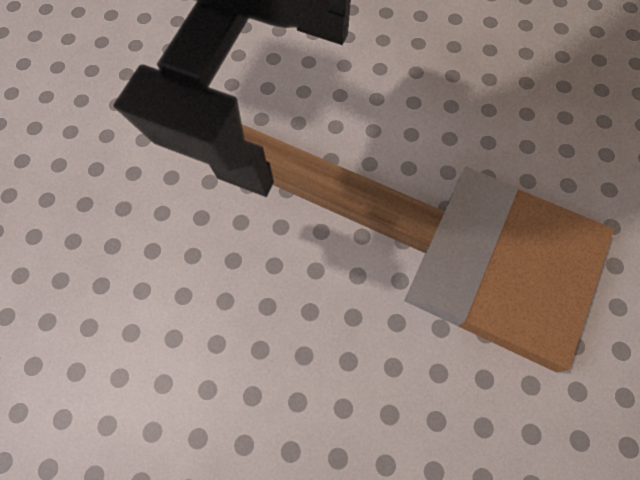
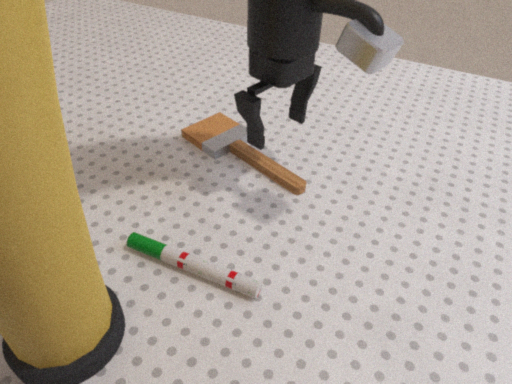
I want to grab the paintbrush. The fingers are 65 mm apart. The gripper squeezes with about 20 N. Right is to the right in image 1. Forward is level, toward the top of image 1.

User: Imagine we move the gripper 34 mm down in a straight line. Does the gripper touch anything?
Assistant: No.
